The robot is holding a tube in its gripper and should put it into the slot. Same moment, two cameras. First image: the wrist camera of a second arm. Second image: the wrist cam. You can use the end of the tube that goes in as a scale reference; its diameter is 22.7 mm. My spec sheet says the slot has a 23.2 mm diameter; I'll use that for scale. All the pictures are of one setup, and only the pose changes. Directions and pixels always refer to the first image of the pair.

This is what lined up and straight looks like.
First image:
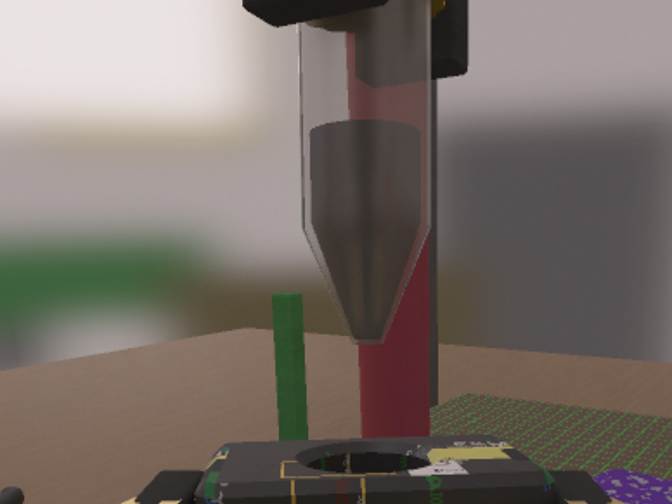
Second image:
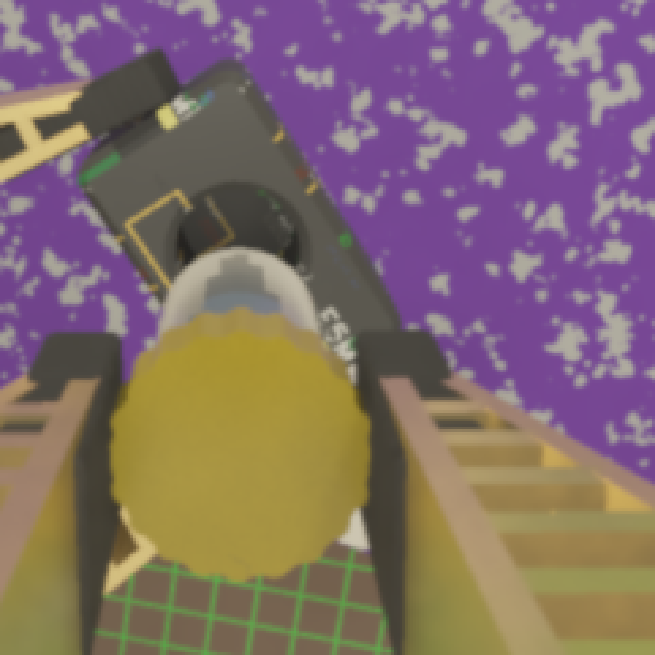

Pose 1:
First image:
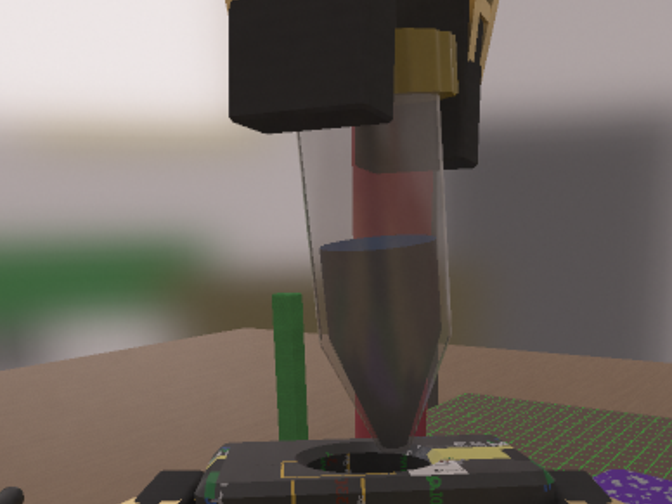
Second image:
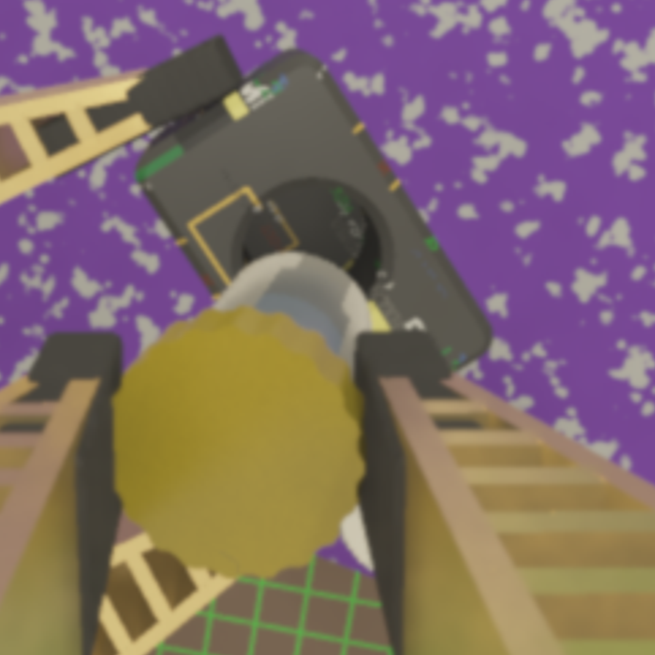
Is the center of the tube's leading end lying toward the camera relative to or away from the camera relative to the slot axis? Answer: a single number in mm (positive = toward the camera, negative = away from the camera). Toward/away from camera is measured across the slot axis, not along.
2.3
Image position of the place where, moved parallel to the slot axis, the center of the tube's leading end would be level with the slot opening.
(394, 458)
